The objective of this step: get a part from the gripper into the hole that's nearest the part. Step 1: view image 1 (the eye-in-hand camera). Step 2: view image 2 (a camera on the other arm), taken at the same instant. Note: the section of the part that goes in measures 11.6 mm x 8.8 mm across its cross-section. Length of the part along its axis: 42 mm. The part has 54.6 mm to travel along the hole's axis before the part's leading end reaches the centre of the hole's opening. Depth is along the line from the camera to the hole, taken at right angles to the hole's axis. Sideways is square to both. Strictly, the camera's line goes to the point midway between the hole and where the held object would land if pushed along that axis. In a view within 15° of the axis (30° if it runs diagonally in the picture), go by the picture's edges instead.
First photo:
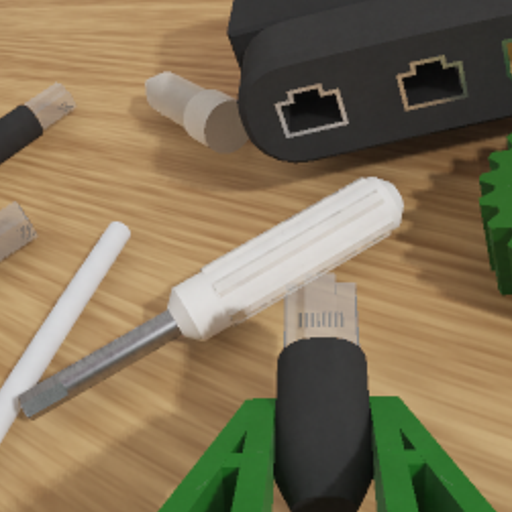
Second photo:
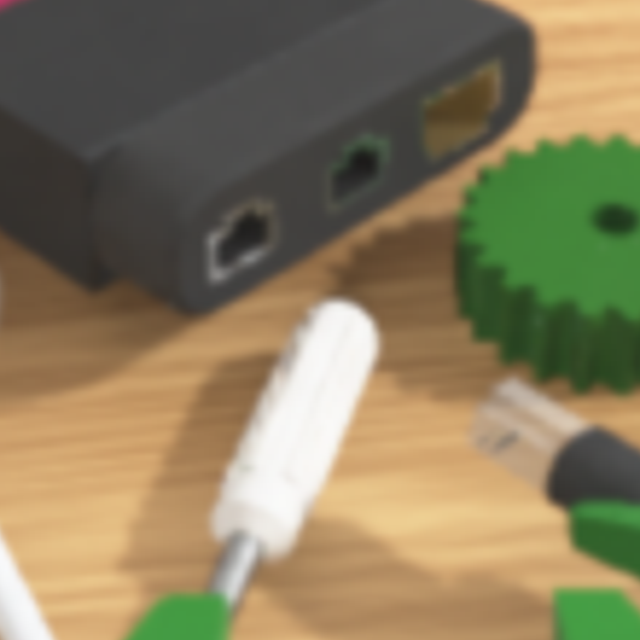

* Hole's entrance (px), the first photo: [312, 113]
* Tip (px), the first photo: [320, 296]
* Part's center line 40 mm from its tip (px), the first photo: [324, 498]
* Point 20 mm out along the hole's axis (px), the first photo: [312, 164]
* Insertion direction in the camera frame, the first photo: [0.00, -0.63, 0.77]
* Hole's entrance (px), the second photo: [243, 241]
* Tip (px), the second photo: [494, 413]
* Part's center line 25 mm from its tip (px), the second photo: [628, 497]
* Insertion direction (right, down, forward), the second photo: [-0.72, -0.42, 0.56]
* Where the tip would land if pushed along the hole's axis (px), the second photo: [245, 258]
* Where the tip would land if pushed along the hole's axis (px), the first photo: [317, 127]

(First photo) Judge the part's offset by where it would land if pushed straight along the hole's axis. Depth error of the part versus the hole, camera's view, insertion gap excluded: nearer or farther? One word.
farther

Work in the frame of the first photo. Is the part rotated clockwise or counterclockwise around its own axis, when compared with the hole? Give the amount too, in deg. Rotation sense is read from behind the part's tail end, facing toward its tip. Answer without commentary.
Clockwise, 14.0°

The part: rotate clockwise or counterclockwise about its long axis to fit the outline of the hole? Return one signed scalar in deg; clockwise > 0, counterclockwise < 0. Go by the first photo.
-14.0

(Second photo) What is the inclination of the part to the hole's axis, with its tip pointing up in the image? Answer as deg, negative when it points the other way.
0.0
